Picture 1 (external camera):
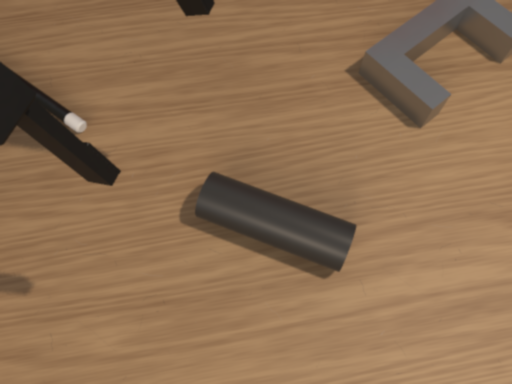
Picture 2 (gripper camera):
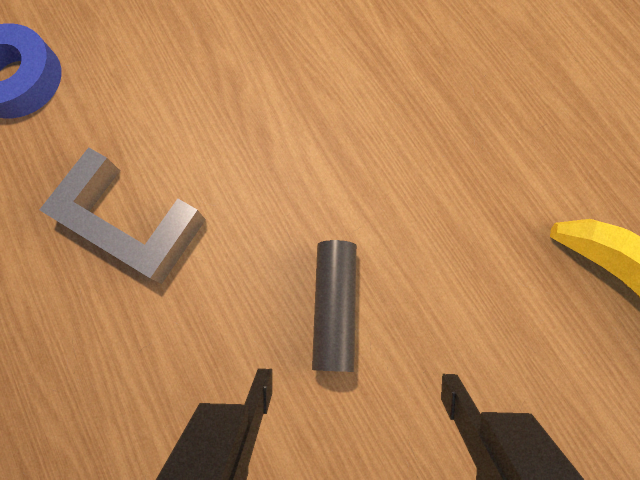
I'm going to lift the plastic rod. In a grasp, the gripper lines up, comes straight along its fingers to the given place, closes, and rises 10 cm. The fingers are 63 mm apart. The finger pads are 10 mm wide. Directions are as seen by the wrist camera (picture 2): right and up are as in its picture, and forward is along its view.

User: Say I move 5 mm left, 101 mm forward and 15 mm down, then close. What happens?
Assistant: It's held firmly, and lifts cleanly.

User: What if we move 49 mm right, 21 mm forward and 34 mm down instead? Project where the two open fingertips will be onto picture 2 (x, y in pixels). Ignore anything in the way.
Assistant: (393, 446) and (544, 451)

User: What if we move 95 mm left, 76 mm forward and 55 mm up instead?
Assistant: (113, 236) and (228, 239)
